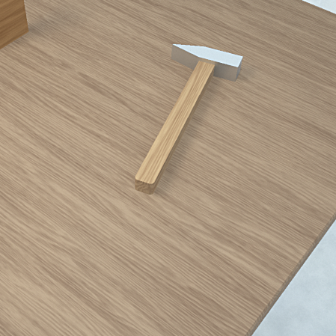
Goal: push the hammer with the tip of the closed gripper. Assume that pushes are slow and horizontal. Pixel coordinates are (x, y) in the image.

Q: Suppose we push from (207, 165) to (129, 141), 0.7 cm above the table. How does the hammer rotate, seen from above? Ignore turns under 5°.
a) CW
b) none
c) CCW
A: a
